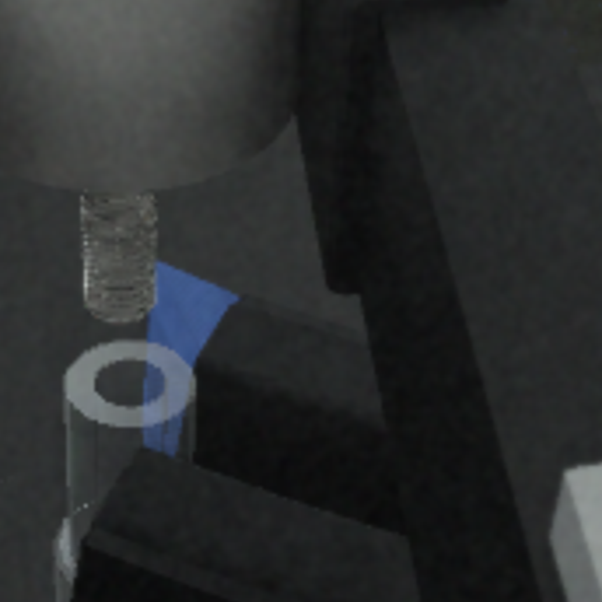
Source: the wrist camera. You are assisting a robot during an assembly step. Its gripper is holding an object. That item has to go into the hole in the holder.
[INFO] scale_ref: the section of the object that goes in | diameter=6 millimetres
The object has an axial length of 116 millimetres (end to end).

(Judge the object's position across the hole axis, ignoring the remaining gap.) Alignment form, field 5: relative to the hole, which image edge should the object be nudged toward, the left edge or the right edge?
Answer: Right edge
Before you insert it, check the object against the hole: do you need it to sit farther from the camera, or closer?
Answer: Farther
